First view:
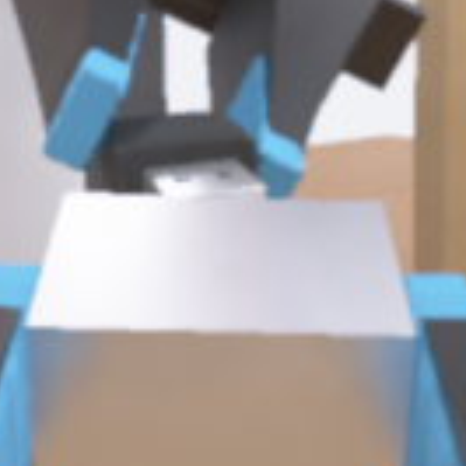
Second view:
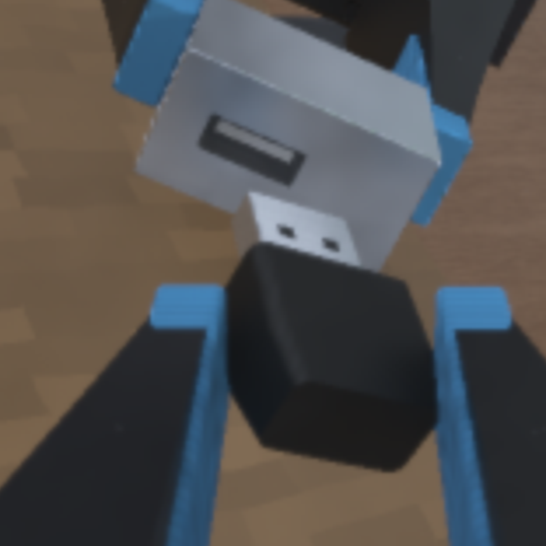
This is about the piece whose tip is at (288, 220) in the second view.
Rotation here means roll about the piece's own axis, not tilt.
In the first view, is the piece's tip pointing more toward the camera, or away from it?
toward
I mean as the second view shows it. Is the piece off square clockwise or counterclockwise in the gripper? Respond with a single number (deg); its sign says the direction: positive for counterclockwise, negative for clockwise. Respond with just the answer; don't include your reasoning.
-29
